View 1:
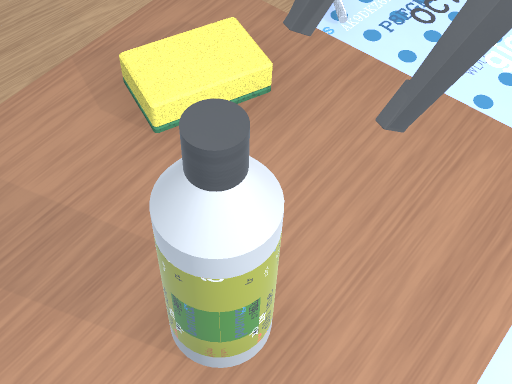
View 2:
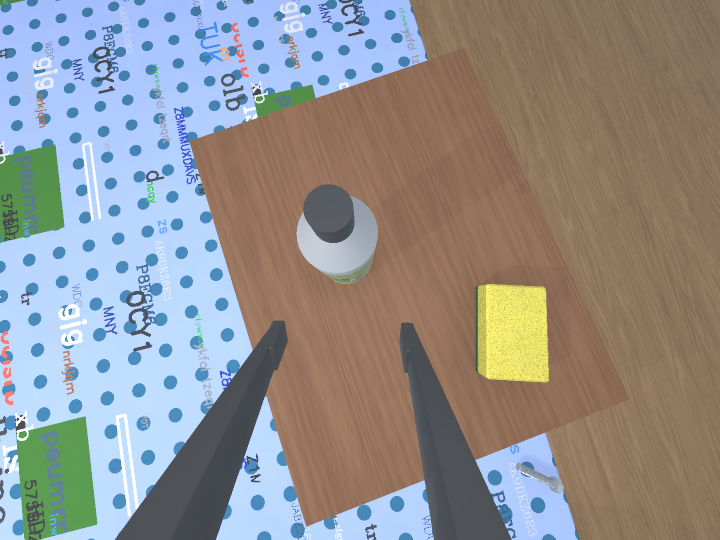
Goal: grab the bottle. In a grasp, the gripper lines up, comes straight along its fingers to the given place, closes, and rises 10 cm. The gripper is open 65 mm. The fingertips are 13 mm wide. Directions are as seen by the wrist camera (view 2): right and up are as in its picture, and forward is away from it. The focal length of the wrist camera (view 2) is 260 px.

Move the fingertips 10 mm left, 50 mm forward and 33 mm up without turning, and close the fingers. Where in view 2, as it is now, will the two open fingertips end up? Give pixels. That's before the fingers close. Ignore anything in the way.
(291, 272) and (376, 273)

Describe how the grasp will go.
It slips out as the fingers close.
